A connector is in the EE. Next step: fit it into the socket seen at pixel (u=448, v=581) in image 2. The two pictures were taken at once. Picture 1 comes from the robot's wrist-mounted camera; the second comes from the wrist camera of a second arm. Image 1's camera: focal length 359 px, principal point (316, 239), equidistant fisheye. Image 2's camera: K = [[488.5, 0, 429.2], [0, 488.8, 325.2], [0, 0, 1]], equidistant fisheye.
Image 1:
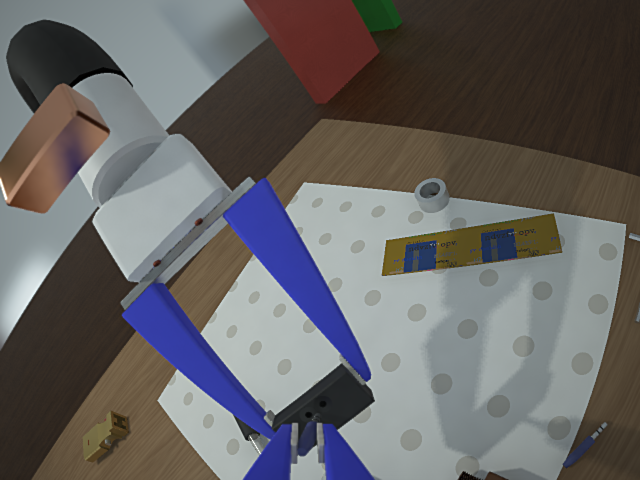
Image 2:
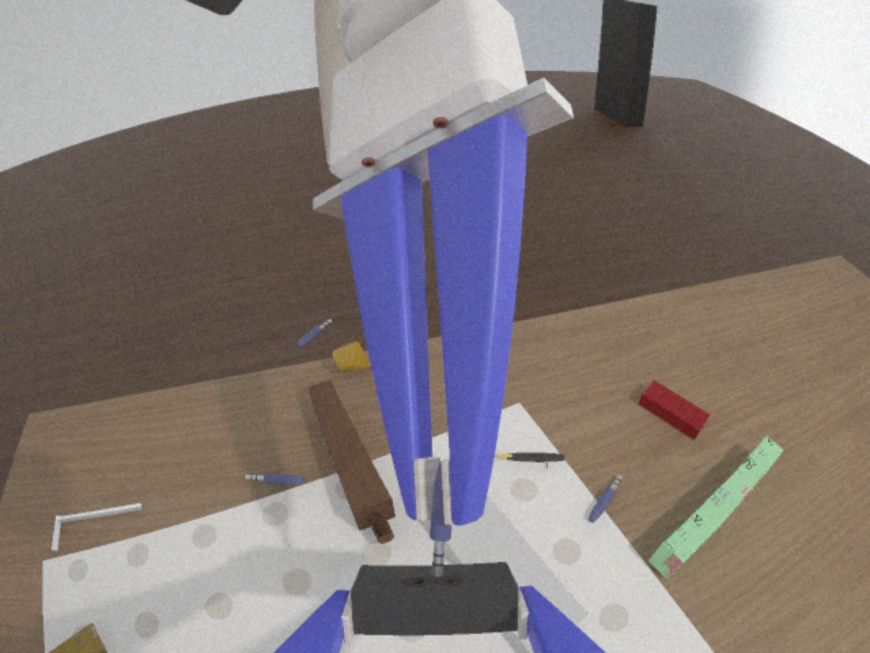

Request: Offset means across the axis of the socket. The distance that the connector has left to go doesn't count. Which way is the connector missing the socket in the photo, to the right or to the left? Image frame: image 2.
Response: It's missing it to the left.

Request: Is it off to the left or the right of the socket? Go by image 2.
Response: left

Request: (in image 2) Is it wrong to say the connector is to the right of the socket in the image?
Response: Yes

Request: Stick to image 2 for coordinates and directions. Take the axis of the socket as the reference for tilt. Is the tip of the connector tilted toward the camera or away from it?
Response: away

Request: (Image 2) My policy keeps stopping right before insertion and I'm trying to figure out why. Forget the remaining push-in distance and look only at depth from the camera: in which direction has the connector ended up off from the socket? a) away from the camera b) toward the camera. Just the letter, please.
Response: a

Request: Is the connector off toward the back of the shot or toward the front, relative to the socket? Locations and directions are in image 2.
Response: Toward the back

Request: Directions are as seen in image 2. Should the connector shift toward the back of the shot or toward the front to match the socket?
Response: Toward the front

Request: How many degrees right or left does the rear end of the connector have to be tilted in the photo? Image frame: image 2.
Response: 5° left.
